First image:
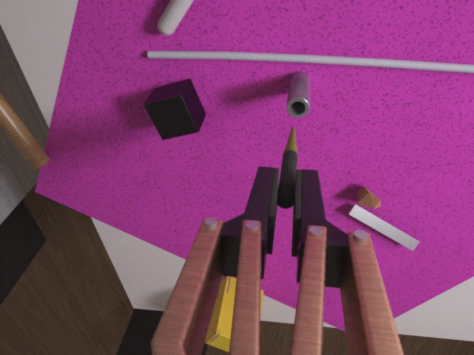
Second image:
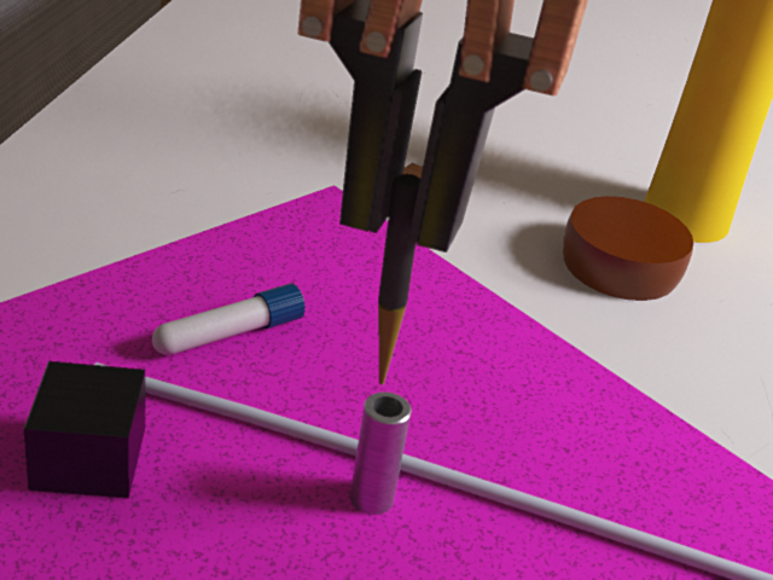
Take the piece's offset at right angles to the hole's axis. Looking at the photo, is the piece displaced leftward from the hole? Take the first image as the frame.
Yes

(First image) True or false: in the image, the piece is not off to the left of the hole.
False

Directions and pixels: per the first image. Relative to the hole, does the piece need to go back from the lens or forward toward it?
Forward toward the lens, 6 mm.
